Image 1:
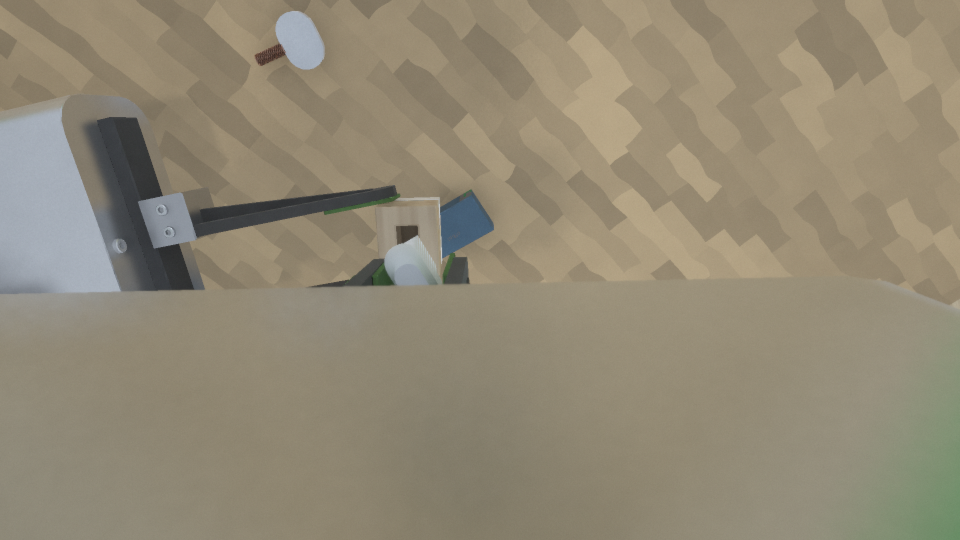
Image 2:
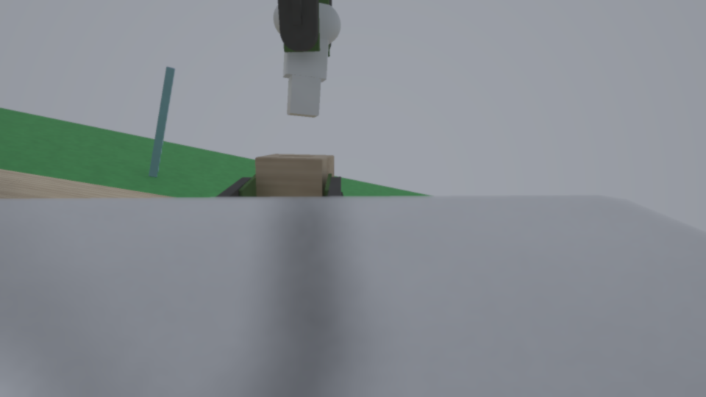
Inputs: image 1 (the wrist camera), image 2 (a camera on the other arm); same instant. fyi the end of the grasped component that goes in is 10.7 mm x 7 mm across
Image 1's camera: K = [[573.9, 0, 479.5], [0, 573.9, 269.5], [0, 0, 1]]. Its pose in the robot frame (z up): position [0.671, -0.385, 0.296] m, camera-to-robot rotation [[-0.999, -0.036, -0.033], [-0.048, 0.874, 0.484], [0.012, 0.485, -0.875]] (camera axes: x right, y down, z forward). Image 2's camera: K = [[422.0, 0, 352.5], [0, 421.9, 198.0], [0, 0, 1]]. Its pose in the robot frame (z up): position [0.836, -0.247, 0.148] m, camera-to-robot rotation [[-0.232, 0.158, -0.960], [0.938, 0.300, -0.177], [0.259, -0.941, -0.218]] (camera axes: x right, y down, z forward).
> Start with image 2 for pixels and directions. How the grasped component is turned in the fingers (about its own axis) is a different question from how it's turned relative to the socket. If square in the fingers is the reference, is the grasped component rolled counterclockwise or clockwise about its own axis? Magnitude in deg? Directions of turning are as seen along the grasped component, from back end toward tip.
counterclockwise, 28 degrees
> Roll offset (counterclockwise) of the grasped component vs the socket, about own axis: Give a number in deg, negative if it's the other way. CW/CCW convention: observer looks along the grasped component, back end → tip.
28
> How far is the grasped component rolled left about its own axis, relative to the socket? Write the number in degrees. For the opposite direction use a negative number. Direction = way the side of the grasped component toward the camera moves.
-28
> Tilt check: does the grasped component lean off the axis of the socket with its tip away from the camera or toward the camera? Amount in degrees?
toward, 5 degrees
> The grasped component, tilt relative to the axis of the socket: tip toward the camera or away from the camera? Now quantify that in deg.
toward, 5 degrees
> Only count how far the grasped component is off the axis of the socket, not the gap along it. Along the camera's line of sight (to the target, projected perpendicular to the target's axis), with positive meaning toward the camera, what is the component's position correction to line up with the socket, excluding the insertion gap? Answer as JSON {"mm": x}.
{"mm": 3.7}
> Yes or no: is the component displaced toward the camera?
No
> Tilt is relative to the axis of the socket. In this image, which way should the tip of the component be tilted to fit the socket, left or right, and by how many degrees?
Right, 3 degrees
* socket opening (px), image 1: (407, 242)
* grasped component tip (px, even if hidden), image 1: (416, 255)
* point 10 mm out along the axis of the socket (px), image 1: (404, 248)
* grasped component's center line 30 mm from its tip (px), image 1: (419, 283)
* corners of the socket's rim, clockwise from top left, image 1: (395, 226), (417, 225), (419, 257), (397, 258)
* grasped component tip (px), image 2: (302, 115)
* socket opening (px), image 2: (296, 156)
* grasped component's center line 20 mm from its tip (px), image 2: (305, 60)
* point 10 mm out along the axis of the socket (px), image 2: (296, 128)
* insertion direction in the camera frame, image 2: [-0.01, 0.99, 0.17]
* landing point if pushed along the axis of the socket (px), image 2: (302, 155)
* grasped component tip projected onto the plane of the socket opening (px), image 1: (420, 245)
